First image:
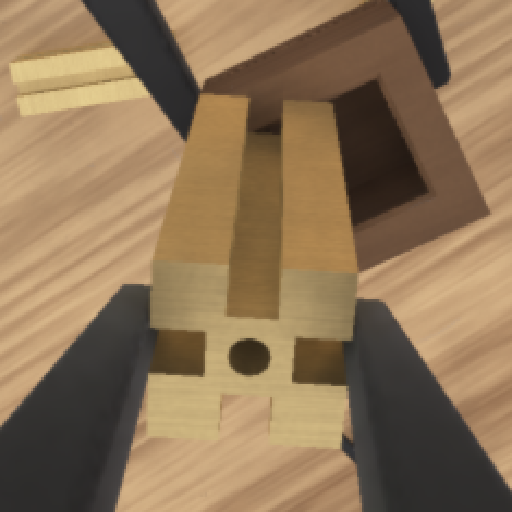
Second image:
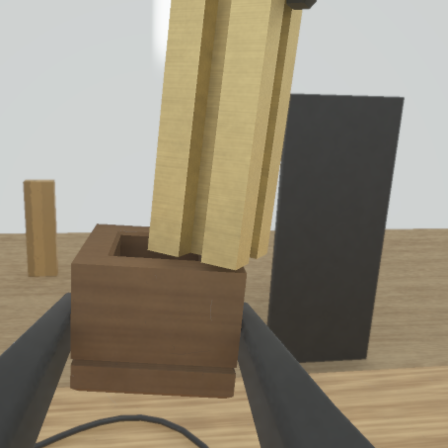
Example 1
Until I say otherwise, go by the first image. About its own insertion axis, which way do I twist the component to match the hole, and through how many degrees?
Counterclockwise, through 30 degrees.

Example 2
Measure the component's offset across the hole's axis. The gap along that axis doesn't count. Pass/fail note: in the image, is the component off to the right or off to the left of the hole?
Off to the left

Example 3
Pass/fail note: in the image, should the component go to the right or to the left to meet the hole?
To the right

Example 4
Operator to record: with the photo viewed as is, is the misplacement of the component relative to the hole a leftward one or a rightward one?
Leftward

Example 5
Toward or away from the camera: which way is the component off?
Toward the camera

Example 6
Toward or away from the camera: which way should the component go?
Away from the camera

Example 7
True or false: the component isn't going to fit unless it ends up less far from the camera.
False

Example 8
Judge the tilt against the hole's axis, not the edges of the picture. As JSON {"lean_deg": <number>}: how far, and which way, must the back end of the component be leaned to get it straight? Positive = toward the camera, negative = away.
{"lean_deg": 4}
